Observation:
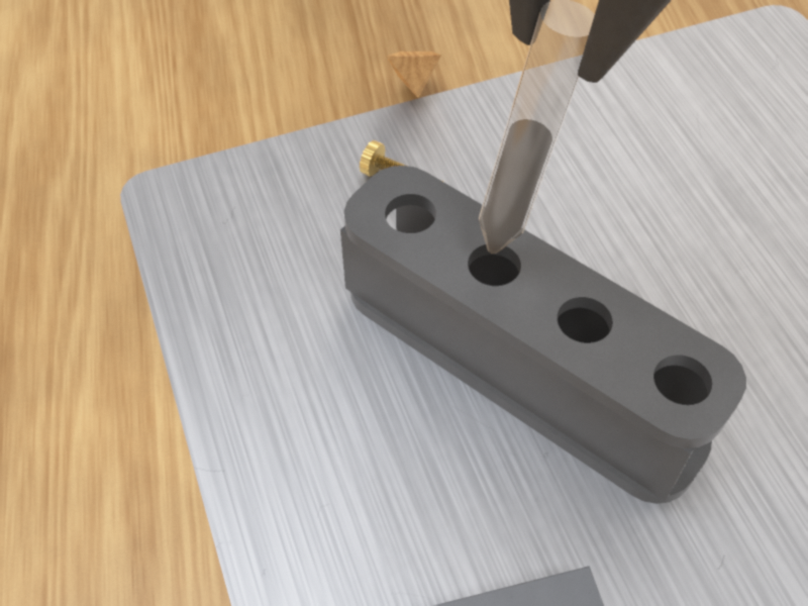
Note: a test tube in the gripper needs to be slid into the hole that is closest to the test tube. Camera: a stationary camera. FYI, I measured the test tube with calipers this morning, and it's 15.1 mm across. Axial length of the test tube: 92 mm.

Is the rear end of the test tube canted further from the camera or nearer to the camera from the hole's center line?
further
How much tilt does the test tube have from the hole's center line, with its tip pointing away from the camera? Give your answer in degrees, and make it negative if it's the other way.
-3.6
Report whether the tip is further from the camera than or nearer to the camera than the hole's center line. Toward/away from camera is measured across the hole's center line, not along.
further
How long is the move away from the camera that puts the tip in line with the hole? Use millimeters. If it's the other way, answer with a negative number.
-1.3
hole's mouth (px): [494, 264]
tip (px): [493, 249]
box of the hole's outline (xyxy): [467, 243, 521, 286]
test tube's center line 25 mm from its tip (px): [510, 197]
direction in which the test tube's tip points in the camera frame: [-0.14, 0.60, 0.79]
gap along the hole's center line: 6.4 mm
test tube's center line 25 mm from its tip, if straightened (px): [498, 199]
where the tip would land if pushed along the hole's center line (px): [491, 261]
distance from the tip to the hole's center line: 1.7 mm
